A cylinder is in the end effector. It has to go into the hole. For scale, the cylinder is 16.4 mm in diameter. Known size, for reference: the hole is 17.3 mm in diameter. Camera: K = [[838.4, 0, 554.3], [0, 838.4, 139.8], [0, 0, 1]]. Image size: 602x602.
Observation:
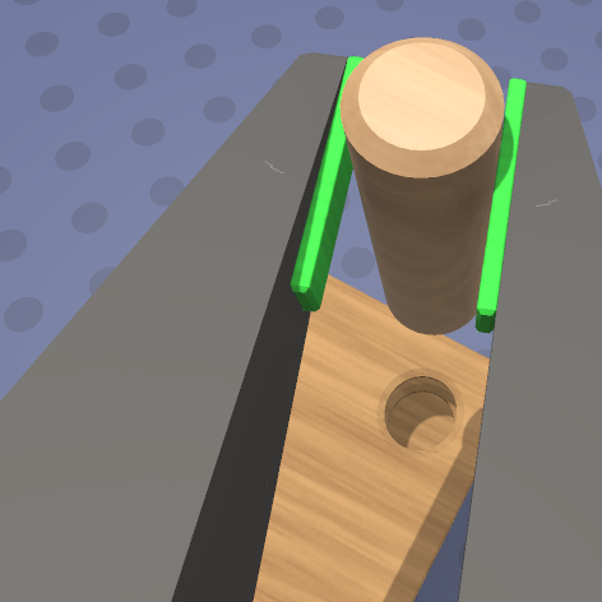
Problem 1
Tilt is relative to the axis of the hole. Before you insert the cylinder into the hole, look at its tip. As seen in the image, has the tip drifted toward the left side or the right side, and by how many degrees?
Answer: The right side, 2 degrees

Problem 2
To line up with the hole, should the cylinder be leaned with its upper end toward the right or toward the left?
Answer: Its upper end should be leaned toward the right.

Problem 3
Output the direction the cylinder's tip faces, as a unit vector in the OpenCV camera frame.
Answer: [-0.10, 0.47, 0.88]

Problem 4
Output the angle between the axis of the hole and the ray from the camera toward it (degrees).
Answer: 10°

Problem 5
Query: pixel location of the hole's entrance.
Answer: [420, 411]

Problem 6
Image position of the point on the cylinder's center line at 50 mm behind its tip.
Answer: [426, 149]

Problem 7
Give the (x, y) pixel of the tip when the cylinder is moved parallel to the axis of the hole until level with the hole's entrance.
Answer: [432, 388]

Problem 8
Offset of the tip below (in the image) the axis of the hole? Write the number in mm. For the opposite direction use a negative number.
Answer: -5.6

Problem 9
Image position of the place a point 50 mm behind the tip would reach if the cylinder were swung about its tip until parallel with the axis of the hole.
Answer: [441, 147]

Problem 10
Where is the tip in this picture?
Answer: [436, 288]

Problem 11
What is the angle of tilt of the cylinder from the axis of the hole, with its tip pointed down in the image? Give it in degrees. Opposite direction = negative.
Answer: -1

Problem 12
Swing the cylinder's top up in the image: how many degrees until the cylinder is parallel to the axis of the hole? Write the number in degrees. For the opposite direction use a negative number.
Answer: 1
